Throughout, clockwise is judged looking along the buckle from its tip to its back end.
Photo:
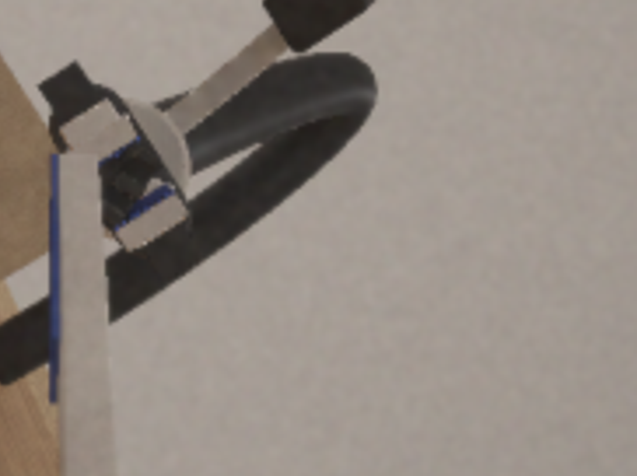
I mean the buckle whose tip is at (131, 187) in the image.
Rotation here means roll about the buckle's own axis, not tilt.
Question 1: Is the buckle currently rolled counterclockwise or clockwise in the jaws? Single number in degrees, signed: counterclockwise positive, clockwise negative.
+22
